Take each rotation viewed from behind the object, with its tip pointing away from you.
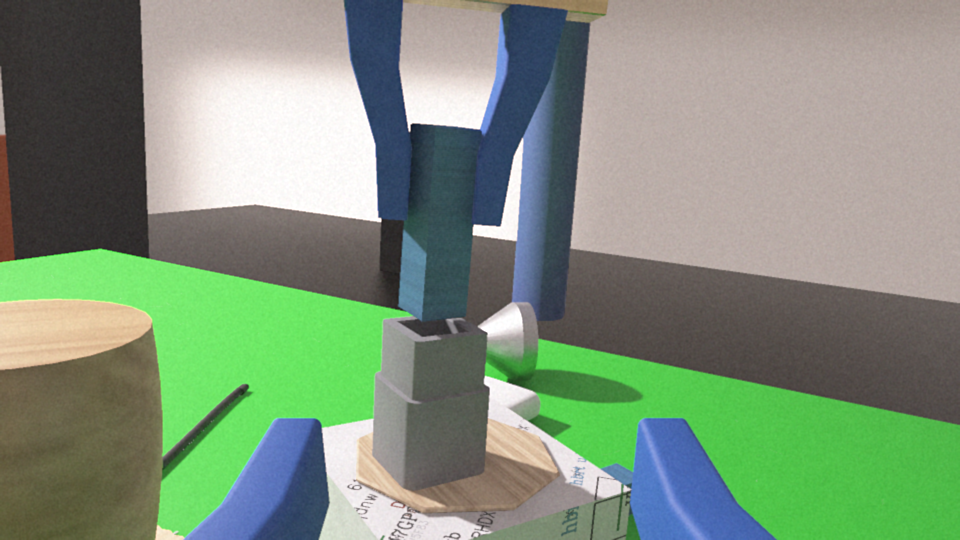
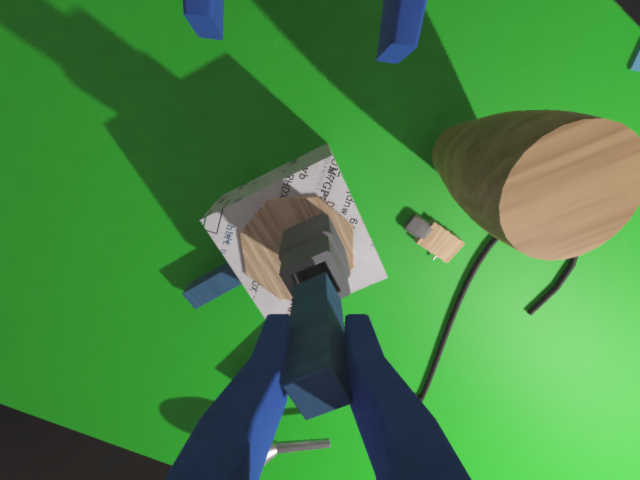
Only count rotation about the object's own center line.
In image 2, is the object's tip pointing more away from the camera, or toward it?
Away

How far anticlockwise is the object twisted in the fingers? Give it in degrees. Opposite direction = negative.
26
